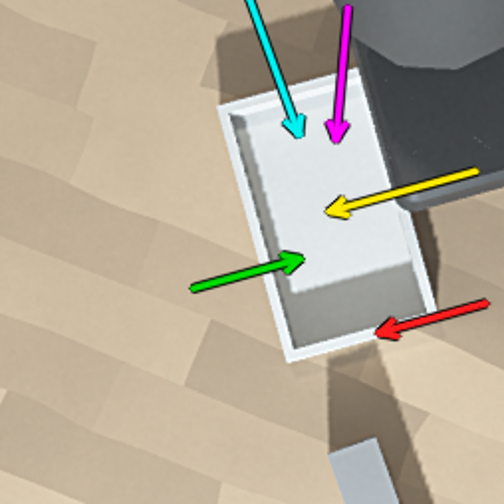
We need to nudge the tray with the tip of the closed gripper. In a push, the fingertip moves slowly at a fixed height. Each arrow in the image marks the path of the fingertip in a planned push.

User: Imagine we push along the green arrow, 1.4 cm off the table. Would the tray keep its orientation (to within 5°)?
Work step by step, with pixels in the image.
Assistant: The push goes from [193, 288] to [300, 258].
In the image, it goes mostly right.
The center of mass is at [328, 215].
The push's line passes below the center of mass.
Pushing right, below the center of mass, turns it counterclockwise.
Answer: No.
